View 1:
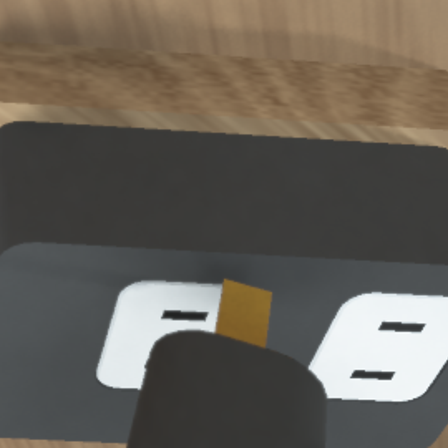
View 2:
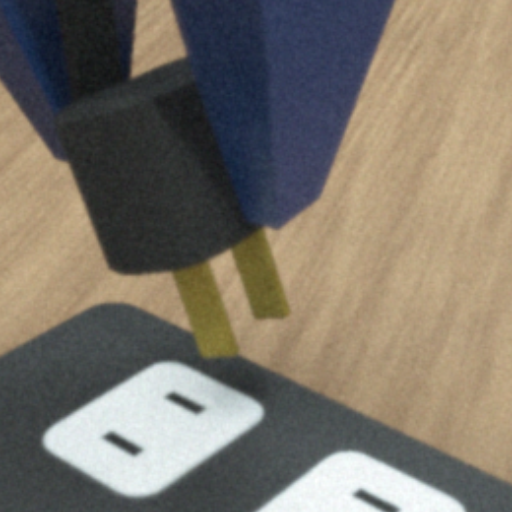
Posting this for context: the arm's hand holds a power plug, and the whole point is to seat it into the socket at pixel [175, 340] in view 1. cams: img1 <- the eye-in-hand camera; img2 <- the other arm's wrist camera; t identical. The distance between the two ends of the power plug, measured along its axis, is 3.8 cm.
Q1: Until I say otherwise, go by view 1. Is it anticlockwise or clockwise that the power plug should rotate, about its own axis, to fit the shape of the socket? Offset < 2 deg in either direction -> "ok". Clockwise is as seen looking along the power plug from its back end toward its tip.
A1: Clockwise
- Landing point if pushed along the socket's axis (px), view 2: [248, 381]
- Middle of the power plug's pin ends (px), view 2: [247, 336]
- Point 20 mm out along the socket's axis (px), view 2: [144, 302]
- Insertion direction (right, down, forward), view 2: [0.01, 0.77, 0.63]
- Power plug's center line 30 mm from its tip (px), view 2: [179, 135]
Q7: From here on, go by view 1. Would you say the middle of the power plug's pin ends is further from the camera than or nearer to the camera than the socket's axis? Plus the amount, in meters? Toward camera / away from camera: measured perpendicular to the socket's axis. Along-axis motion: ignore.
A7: Nearer, 0.014 m
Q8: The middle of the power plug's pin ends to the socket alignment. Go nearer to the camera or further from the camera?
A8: Further
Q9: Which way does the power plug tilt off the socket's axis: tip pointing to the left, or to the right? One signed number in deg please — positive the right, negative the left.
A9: 20.4
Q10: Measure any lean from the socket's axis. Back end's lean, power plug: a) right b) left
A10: b
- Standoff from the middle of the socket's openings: 0.008 m
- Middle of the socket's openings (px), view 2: [154, 422]
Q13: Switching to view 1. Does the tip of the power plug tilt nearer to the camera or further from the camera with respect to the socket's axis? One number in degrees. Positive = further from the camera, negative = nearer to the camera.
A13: 8.3
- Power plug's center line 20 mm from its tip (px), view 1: [219, 439]
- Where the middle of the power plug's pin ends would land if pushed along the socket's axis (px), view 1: [223, 273]
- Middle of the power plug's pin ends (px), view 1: [238, 317]
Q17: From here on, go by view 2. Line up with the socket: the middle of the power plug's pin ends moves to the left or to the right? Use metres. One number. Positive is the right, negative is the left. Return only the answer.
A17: -0.014
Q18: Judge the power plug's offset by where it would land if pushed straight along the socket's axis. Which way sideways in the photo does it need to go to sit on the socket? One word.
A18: left
